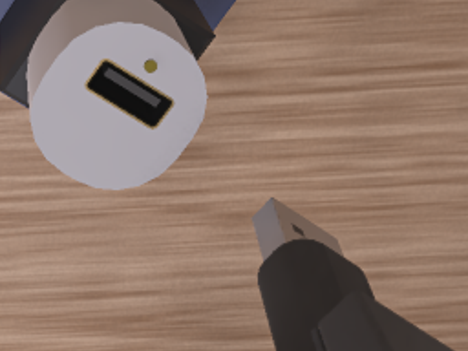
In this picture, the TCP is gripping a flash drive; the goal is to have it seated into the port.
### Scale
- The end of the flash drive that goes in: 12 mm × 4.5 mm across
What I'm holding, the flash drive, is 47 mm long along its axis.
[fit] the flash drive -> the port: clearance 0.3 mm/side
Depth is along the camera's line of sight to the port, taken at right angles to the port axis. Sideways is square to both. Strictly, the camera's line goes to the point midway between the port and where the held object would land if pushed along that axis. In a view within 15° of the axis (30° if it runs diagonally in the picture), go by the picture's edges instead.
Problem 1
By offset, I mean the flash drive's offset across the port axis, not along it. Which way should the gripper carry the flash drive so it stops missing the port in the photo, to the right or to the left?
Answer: It should carry it to the left.
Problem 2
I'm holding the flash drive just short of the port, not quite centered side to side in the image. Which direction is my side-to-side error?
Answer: Rightward.
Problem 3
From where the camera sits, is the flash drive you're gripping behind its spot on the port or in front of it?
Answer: Behind
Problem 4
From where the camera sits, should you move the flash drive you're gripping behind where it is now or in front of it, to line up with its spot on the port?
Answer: In front
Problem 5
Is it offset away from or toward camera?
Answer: Away
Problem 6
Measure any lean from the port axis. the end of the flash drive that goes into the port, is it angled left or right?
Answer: right
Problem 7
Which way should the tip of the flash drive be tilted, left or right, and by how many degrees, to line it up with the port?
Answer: Left, 5 degrees
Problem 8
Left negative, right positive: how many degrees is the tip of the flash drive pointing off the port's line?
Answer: 5°
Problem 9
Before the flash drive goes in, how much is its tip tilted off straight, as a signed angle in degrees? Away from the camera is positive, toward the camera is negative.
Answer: -4°
